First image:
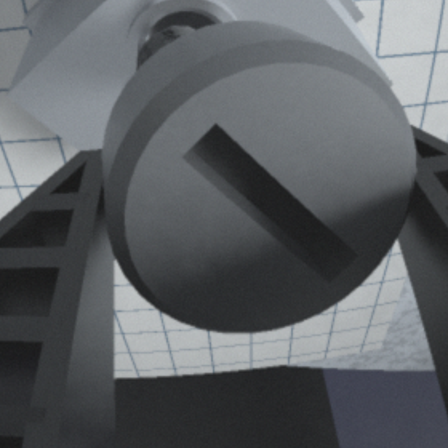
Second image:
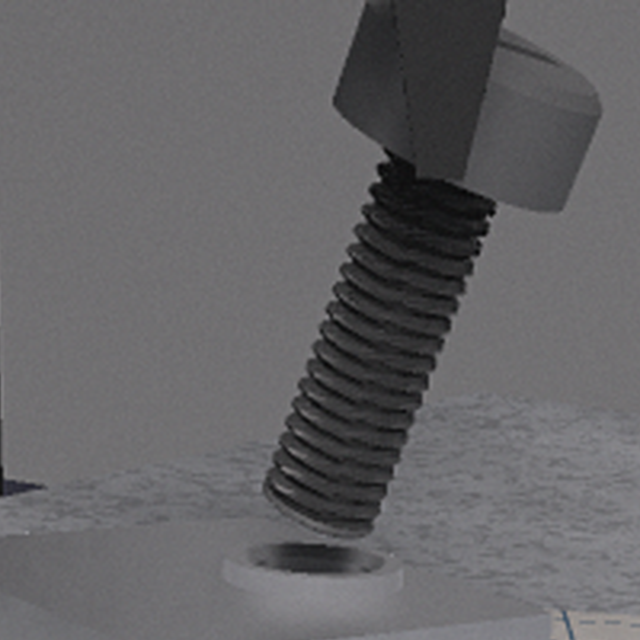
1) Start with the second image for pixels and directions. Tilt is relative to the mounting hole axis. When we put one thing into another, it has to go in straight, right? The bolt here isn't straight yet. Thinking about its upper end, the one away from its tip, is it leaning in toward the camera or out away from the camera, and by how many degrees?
In toward the camera, 10 degrees.
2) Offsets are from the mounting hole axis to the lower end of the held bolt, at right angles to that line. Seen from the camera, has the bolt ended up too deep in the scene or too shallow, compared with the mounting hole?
Too deep
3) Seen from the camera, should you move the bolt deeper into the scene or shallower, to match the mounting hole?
Shallower
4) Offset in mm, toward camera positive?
-2.4 mm
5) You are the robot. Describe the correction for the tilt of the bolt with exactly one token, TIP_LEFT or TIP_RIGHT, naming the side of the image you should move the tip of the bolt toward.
TIP_RIGHT
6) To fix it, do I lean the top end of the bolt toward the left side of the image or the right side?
Left side
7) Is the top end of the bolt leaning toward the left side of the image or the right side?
Right side
